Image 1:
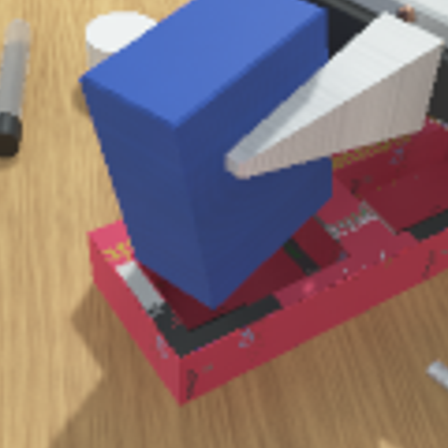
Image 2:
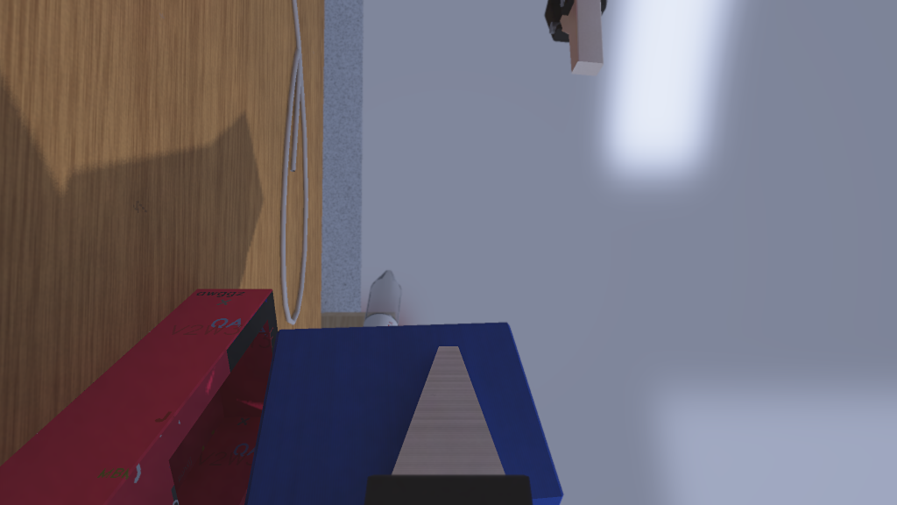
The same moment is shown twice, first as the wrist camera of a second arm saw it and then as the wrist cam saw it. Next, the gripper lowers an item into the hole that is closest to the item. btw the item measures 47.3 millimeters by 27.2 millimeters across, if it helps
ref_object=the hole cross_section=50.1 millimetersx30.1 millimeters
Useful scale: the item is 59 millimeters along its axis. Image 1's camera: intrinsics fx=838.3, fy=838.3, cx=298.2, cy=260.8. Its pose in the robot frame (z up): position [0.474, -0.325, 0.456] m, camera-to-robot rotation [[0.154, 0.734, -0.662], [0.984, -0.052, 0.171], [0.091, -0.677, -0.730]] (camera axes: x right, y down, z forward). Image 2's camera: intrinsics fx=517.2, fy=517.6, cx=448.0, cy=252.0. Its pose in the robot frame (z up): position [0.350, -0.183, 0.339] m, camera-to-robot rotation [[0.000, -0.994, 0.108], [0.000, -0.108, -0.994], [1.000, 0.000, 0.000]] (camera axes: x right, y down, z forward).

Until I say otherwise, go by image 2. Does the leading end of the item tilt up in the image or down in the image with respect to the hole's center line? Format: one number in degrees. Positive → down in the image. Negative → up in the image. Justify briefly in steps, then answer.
Leading end at [269, 448]
50 mm back along its center line: [487, 434]
If it were straight, that would be at [492, 448]
The difference has a component of 14.4 px up in the image
At about 4.61 px/mm, that's 14.4 / 4.61 = 3.1 mm
Its rear end leans asin(3.1 / 50) = 4° that way, so its leading end points down in the image
Answer: 4
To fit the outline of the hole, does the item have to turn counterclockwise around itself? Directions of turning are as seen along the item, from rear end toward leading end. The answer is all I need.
No
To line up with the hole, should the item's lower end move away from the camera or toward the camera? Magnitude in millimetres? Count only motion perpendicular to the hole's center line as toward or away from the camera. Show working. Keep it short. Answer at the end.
Image 2: leading end at [269, 448], hole at [238, 433]
Image 1: leading end at [236, 229], hole at [243, 255]
Let g be the gap along the axis, d the offset away from image 2's camera, and s the offset downward in image 2
s ≈ 3.2 mm
In image 2 it looks 6.8 mm out along the axis: 0.93 g + 0.36 d = 6.8
In image 1 it looks -2.1 mm across the axis (right is positive): -1.0 d + 0.08 s = -2.1
Solving: g = 6.4 mm, d = 2.4 mm
Answer: Toward, 2.4 mm
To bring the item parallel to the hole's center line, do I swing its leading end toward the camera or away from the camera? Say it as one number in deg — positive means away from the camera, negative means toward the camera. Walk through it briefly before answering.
If it were straight, the item would be seen about 72° from end-on
It's seen about 80° from end-on
Its rear end leans 80 - 72 = 8° away from the camera, so its leading end points toward the camera
Answer: 8
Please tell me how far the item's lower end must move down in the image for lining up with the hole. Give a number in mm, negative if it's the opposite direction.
-3.2
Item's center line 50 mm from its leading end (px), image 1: [211, 74]
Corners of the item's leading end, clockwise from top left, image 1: [140, 260], [256, 160], [328, 198], [214, 308]
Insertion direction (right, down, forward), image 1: [-0.09, 0.68, 0.73]
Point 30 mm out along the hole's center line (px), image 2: [374, 433]
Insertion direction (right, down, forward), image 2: [-1.00, 0.00, 0.00]
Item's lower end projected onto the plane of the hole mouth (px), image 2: [240, 448]
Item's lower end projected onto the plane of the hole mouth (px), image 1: [235, 245]
